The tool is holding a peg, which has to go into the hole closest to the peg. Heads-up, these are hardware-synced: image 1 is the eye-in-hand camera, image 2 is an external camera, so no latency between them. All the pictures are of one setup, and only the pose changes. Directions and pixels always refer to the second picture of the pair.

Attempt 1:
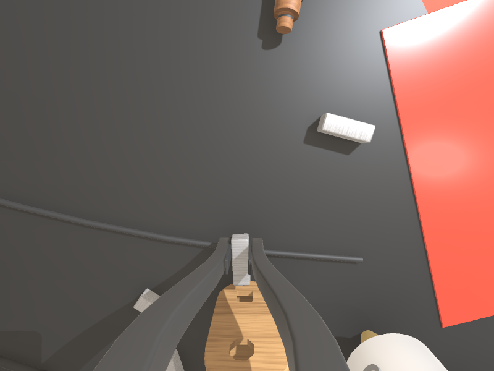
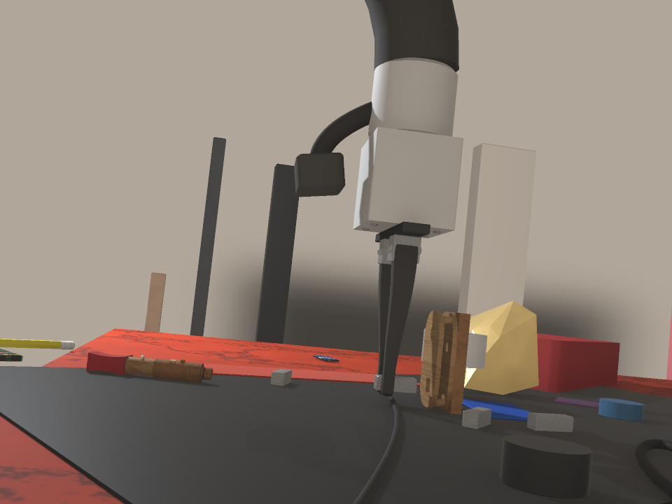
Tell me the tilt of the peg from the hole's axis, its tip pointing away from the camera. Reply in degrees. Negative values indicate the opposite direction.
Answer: 1

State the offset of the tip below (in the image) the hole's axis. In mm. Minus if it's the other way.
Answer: 1.1

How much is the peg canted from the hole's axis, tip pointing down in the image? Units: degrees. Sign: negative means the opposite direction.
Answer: 0

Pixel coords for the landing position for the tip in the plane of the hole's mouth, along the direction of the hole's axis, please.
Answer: (428, 386)

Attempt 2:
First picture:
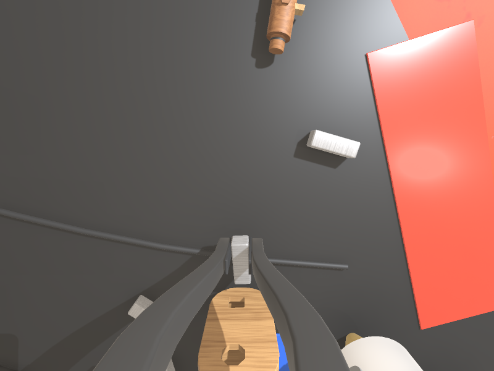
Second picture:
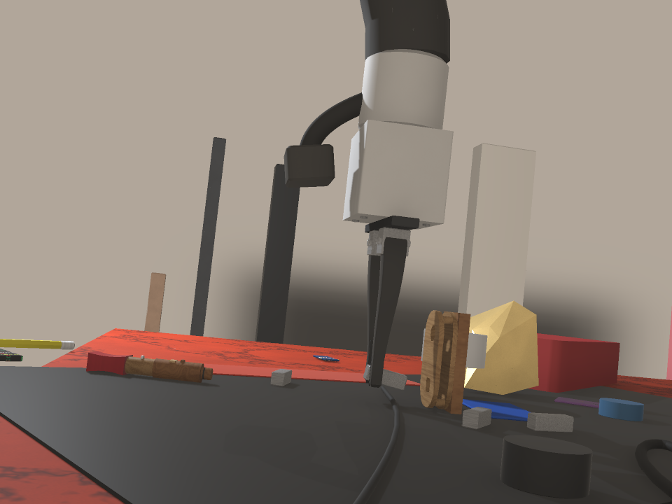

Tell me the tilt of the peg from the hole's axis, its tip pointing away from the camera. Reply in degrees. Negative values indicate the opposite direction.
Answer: 4

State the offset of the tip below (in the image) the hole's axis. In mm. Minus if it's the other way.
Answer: -0.3

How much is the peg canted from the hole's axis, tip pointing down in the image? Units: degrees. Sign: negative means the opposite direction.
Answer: 10

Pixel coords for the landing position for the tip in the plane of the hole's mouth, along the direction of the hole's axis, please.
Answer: (426, 384)

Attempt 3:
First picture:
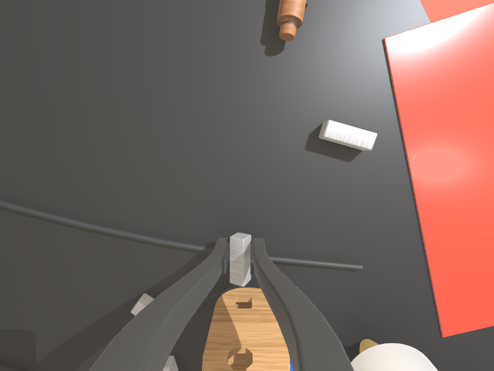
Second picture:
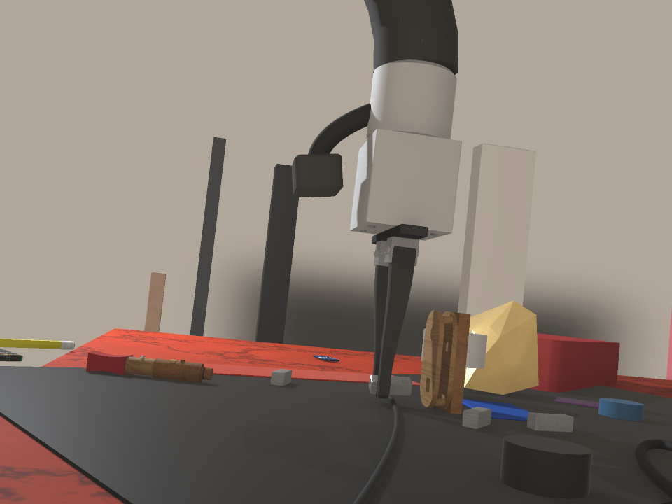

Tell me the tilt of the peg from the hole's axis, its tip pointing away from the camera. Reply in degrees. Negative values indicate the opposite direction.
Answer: -1

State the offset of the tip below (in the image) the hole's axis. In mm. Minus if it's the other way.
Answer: 1.8

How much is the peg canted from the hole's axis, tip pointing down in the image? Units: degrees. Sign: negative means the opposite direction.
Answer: -2

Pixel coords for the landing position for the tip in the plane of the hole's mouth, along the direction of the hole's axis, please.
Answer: (428, 388)
